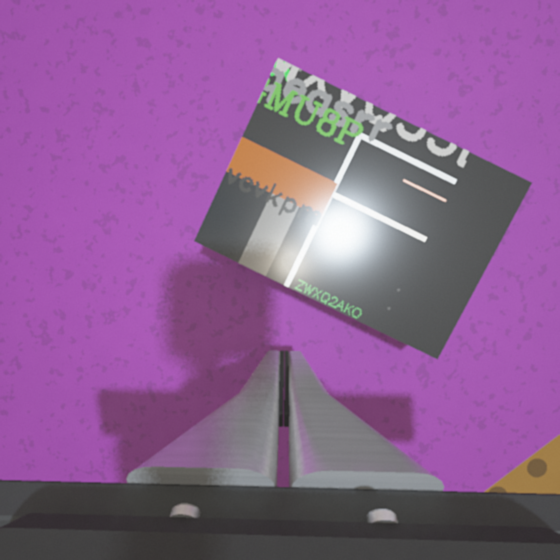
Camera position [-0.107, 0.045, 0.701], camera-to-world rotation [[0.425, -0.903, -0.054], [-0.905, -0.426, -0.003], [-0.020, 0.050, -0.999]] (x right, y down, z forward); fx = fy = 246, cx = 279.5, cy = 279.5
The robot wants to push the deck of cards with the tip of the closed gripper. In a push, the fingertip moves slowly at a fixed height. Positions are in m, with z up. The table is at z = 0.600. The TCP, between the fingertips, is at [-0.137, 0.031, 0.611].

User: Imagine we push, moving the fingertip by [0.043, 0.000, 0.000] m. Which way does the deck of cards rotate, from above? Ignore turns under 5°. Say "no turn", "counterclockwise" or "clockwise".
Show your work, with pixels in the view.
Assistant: The push goes from [284, 356] to [334, 250].
In the view, it goes mostly up.
The center of mass is at [352, 218].
The push's line passes through the center of mass.
Pushing up, through the center of mass, slides it with almost no turn.
Answer: no turn

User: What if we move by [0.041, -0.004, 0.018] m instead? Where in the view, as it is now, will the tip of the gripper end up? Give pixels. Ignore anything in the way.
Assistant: [357, 259]

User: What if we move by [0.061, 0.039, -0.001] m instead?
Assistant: [259, 160]
